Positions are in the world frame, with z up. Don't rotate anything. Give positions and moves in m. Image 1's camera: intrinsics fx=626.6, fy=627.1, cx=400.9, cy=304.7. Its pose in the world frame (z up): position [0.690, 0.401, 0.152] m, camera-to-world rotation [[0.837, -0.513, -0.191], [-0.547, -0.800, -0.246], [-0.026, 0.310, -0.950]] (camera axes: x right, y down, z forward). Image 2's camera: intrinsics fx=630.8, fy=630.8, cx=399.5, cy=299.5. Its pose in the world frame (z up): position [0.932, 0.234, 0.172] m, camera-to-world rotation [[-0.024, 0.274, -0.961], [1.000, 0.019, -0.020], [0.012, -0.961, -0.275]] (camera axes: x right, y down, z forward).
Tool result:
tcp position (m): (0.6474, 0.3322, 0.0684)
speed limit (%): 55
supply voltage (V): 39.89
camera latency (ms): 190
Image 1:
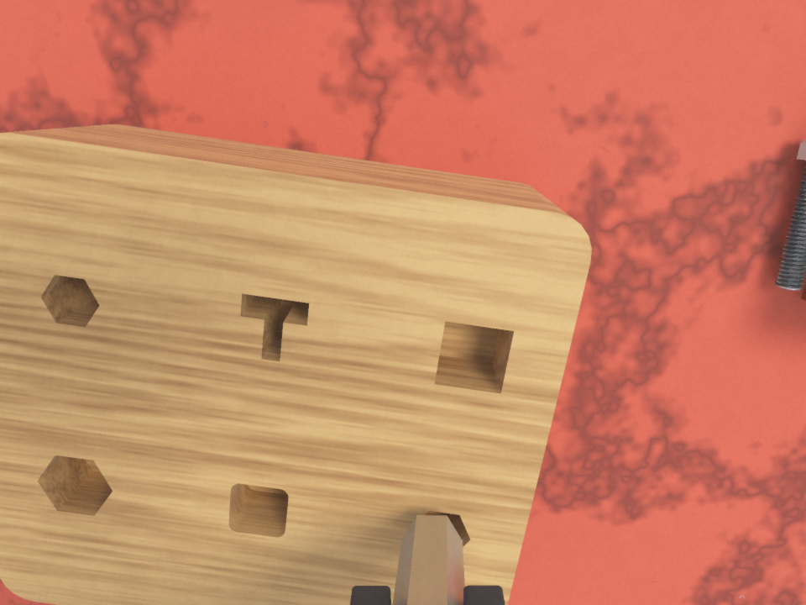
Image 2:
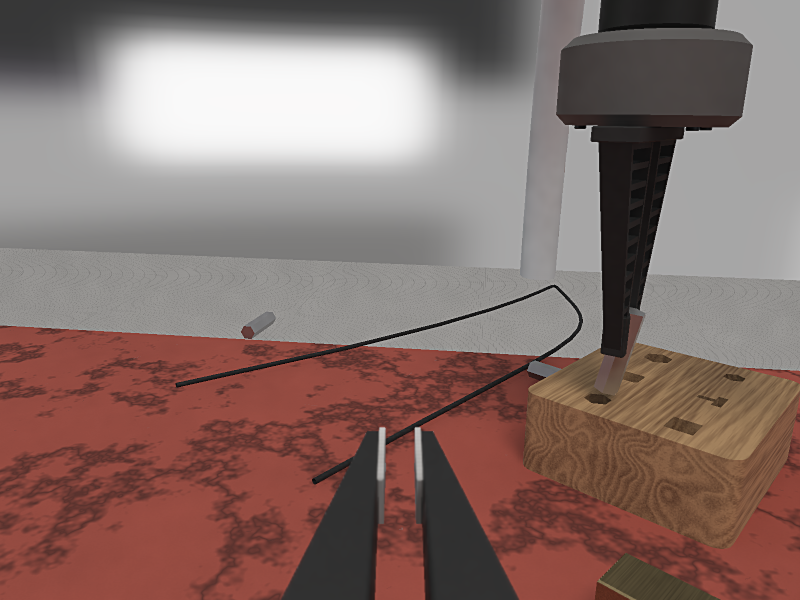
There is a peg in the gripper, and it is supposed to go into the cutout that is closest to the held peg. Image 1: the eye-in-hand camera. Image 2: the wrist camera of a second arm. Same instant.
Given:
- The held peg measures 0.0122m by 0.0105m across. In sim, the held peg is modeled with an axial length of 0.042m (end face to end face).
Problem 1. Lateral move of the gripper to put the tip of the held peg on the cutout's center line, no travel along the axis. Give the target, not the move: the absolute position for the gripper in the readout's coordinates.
(0.6473, 0.3288, 0.0684)
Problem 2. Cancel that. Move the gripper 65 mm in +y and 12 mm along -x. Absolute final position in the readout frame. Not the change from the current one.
(0.6354, 0.3972, 0.0684)
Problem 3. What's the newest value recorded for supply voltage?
39.89 V
